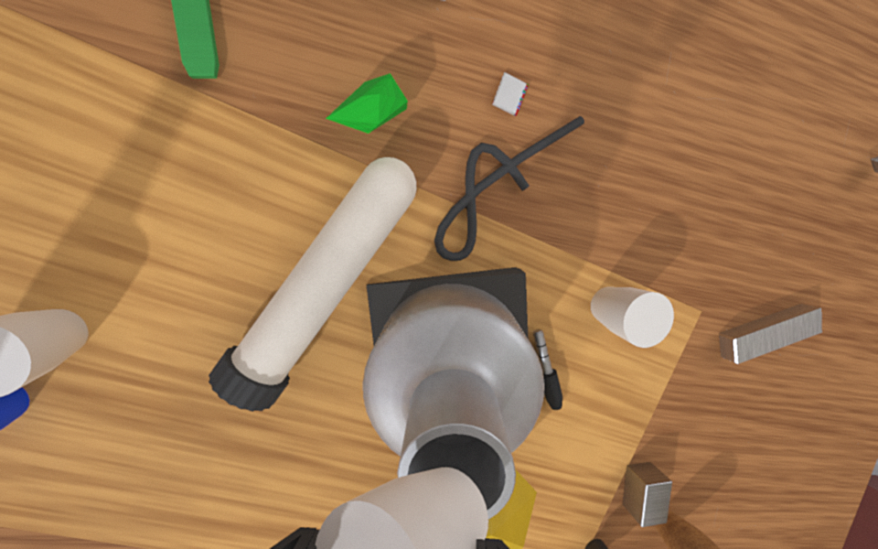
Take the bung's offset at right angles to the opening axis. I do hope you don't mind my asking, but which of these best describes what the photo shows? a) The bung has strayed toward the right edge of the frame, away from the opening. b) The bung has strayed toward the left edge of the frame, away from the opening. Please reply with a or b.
b
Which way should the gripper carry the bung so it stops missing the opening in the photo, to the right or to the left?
It should carry it to the right.
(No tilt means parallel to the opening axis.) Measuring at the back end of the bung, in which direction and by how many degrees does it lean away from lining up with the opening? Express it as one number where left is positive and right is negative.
+29°
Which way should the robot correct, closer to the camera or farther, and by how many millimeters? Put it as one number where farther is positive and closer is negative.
-3.9 mm
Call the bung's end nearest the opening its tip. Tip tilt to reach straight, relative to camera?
21° toward the camera.
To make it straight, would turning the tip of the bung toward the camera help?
Yes
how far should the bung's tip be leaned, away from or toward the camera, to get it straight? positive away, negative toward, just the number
-21°
